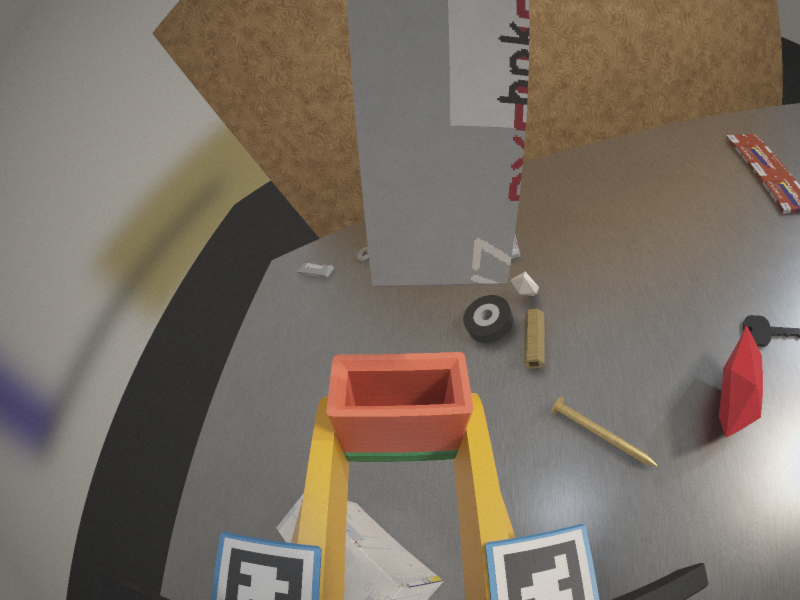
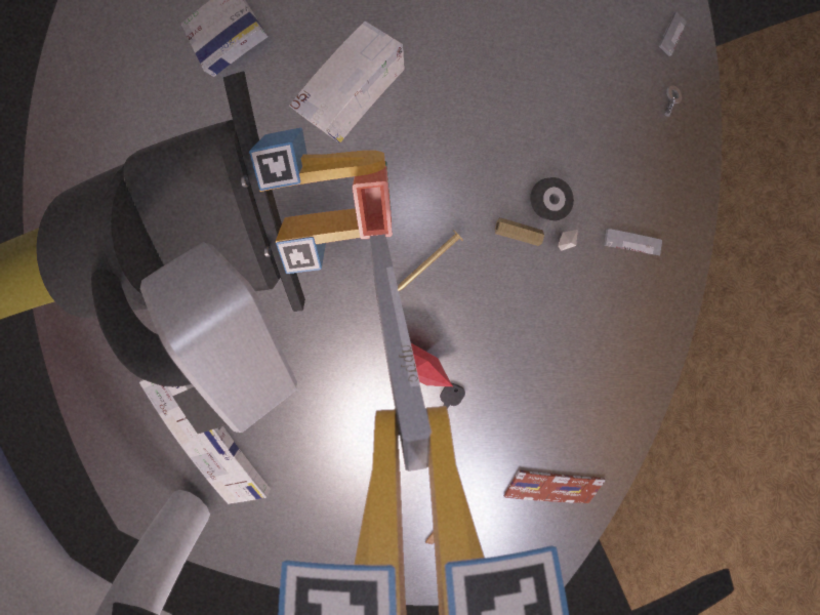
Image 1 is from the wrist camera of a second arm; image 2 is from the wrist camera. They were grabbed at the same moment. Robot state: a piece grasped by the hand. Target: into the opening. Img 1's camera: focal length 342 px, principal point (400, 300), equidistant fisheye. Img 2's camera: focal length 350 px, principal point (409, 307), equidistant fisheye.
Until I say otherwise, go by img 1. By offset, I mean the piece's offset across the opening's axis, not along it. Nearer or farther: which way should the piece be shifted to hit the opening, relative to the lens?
Nearer
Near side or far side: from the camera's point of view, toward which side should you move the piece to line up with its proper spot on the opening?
Near side
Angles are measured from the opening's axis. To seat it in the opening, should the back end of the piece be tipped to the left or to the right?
right
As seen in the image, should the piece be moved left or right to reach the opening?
Left
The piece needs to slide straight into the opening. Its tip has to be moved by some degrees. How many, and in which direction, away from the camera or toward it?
6 degrees, away from the camera.
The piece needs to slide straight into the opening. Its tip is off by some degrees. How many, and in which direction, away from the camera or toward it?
6 degrees, toward the camera.
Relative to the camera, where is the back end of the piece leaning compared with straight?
Away from the camera
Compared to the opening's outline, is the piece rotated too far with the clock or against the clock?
with
